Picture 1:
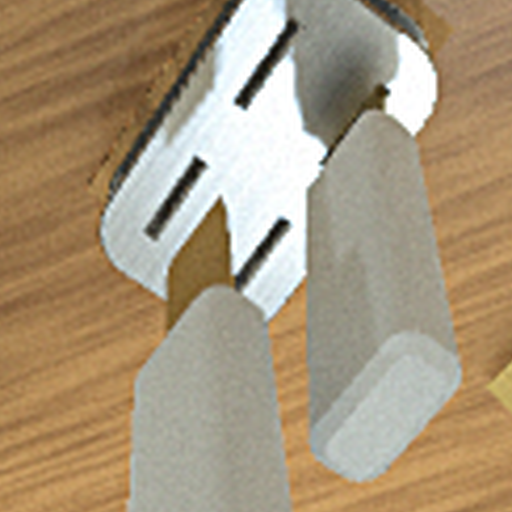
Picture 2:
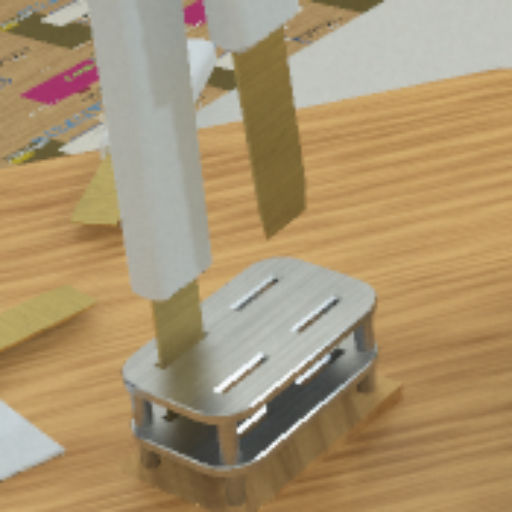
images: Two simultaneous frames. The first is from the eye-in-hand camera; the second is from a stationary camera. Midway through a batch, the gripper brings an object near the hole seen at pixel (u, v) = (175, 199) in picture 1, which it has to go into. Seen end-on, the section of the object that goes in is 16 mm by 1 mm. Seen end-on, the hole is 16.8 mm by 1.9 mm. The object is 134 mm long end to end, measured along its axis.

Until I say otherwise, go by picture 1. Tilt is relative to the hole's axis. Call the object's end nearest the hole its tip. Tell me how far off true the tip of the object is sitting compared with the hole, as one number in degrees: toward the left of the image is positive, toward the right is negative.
3°

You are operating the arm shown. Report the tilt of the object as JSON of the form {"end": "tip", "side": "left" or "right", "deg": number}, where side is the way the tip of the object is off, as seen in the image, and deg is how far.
{"end": "tip", "side": "left", "deg": 3}

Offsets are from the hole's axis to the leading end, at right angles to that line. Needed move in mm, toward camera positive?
-7 mm

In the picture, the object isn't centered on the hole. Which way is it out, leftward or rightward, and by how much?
Rightward, 4 mm

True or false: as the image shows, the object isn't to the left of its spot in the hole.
True

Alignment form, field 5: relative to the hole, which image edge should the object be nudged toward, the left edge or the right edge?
Left edge

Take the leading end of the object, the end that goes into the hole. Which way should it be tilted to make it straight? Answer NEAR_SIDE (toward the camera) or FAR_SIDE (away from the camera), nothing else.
NEAR_SIDE

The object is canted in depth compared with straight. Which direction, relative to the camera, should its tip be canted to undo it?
Toward the camera
